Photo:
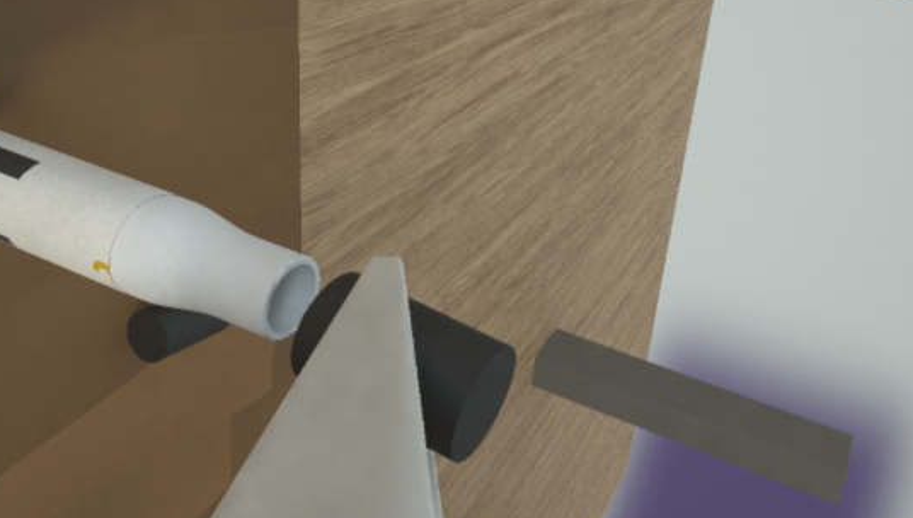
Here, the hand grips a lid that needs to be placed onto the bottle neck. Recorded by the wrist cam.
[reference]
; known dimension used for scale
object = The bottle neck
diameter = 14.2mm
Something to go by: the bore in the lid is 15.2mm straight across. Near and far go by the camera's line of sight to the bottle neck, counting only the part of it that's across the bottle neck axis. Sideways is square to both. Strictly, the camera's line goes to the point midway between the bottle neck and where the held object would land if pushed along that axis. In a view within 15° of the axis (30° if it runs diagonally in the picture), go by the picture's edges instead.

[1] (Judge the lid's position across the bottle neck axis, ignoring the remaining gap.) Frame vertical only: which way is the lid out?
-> Toward the bottom
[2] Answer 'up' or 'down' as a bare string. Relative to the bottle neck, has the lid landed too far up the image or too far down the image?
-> down
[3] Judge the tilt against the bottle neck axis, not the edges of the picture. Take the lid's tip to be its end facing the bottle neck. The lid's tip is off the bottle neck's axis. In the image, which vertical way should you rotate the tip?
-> Down
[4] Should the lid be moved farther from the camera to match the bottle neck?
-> Yes
